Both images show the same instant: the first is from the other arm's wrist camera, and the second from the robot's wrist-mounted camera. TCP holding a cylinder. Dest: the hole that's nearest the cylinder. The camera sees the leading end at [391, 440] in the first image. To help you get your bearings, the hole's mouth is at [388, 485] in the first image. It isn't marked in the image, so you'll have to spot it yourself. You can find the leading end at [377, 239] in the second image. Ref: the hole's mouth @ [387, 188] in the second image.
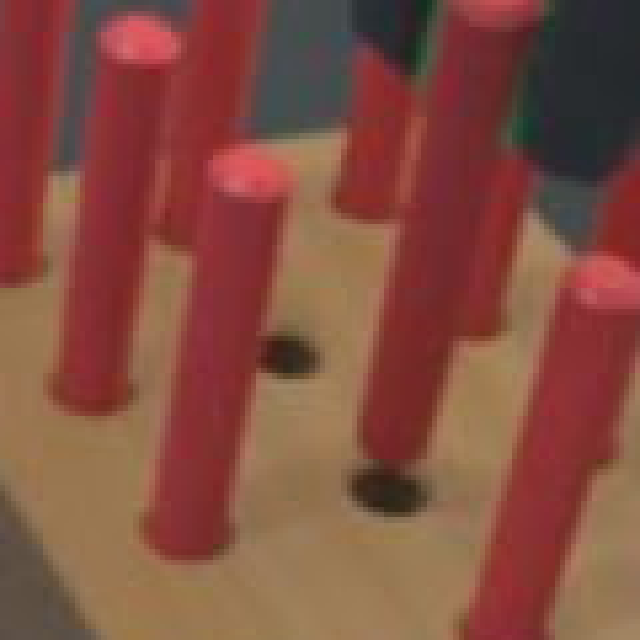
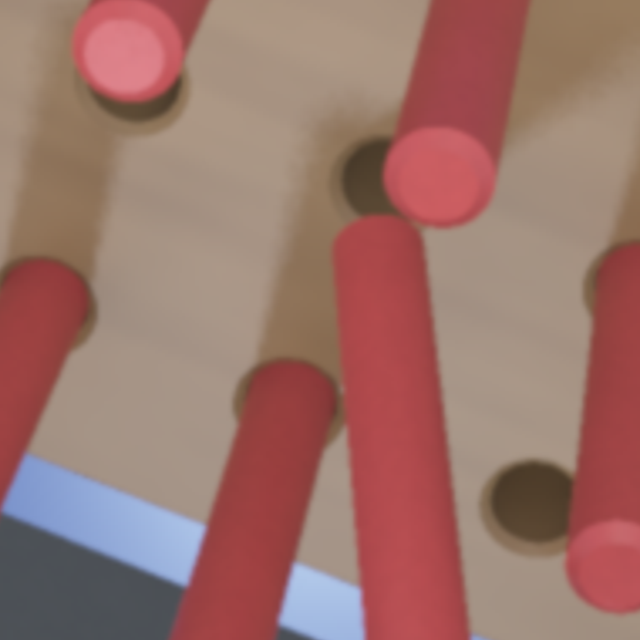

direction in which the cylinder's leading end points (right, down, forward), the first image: [0.05, 0.56, 0.83]
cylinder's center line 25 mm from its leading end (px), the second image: [411, 576]
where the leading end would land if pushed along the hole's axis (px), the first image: [379, 491]

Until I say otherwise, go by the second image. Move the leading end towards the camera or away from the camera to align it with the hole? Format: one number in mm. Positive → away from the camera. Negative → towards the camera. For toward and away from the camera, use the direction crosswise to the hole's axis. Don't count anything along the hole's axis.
-1.0

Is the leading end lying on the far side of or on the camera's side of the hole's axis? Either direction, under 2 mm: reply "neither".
neither
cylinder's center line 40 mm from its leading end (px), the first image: [472, 99]
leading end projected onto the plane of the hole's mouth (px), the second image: [386, 203]

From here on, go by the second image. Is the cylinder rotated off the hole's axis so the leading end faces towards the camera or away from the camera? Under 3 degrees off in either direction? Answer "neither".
towards

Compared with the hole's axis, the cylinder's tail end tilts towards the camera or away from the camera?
away
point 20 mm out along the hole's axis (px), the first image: [441, 263]
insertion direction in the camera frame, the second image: [0.10, -0.33, 0.94]

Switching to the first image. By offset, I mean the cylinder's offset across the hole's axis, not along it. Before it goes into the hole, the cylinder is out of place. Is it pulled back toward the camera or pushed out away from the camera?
Pulled back

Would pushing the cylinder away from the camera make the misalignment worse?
No
